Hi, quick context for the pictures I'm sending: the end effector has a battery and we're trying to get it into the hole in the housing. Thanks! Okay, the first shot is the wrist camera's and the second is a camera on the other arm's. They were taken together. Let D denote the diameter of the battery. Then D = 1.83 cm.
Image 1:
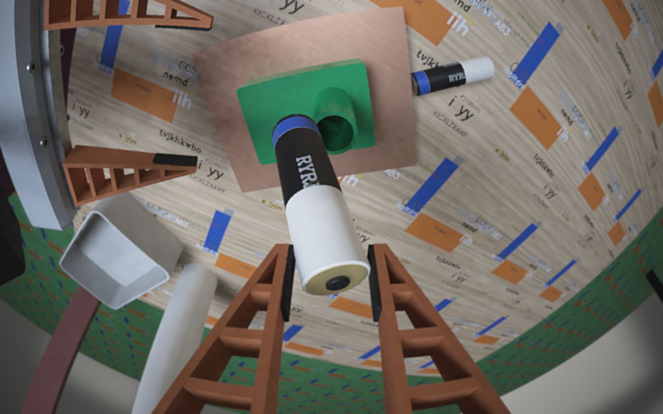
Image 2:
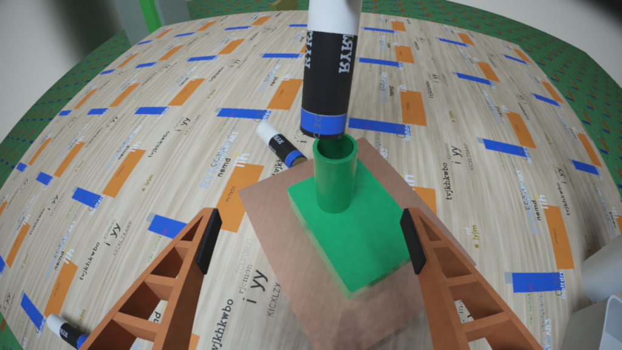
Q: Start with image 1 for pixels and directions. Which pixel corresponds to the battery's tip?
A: [294, 132]

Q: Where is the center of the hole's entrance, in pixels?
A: [333, 133]

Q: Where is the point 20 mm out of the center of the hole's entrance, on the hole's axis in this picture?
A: [334, 151]

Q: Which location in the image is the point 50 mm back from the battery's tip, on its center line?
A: [323, 234]

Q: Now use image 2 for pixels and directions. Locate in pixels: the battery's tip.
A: [322, 130]

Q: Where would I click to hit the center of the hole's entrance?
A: [335, 145]

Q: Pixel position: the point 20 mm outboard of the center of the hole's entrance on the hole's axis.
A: [335, 116]

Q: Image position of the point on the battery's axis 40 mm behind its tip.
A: [332, 30]

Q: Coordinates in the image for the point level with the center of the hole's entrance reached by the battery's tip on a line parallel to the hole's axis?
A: [323, 173]

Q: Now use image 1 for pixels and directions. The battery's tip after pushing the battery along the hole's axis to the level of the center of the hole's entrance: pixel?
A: [301, 111]

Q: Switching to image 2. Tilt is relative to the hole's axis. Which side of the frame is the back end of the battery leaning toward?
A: Right

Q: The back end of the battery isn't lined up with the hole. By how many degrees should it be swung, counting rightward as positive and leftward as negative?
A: -7°

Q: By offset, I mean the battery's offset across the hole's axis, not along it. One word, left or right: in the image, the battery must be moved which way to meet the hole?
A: right

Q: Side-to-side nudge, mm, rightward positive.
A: 6.1 mm

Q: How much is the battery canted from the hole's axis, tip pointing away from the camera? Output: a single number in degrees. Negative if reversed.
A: -18

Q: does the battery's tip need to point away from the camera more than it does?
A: yes

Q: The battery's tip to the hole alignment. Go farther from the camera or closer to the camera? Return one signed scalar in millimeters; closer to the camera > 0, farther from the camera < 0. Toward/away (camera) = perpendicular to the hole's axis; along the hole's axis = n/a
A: -19.0

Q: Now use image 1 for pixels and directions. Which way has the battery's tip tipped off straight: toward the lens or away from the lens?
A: Toward the lens, by 11°.

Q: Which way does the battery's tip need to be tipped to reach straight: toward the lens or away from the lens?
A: Away from the lens, by 11°.

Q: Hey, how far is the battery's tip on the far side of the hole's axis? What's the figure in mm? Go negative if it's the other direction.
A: -10.1
